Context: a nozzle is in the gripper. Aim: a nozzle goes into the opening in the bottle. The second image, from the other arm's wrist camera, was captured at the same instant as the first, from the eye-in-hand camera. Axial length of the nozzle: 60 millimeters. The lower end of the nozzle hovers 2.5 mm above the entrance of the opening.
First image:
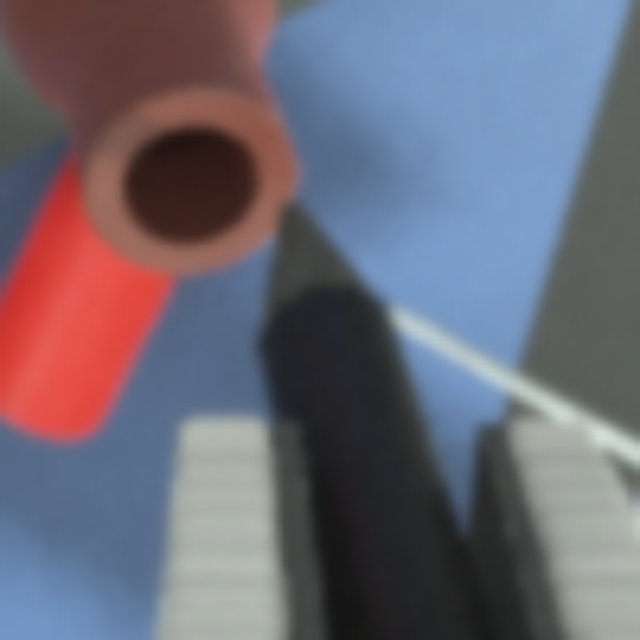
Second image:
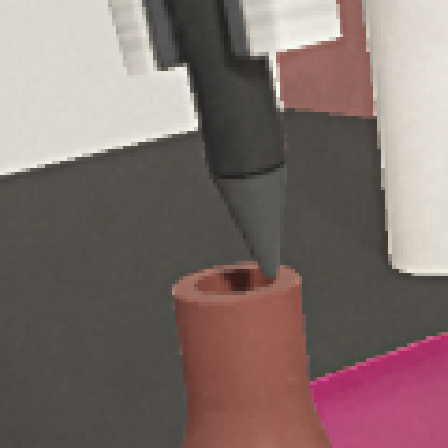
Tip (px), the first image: [291, 210]
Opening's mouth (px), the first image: [190, 186]
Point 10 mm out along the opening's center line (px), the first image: [208, 247]
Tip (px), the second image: [270, 275]
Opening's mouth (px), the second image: [235, 281]
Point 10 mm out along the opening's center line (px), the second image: [228, 218]
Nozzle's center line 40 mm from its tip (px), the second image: [216, 11]
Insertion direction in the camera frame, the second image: [0.12, 0.93, 0.33]
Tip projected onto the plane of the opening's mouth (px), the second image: [272, 291]
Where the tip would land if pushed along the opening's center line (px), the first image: [286, 195]
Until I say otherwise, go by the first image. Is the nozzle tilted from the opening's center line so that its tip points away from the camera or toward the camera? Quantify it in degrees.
Toward, 5.3 degrees
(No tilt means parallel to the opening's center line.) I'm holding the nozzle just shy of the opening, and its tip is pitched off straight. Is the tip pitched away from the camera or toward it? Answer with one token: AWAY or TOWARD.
TOWARD
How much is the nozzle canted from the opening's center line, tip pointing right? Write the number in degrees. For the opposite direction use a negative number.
3.1
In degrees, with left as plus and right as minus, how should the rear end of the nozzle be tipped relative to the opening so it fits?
-3.1°
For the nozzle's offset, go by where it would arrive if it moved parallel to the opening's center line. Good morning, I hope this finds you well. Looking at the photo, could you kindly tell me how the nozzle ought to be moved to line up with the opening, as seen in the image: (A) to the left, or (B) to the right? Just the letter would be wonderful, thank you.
A
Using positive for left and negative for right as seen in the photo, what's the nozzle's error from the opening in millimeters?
-8.0 mm
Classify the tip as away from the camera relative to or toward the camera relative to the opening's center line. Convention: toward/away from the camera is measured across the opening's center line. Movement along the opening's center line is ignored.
Away
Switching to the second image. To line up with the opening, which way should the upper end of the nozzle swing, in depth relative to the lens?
Away from the lens
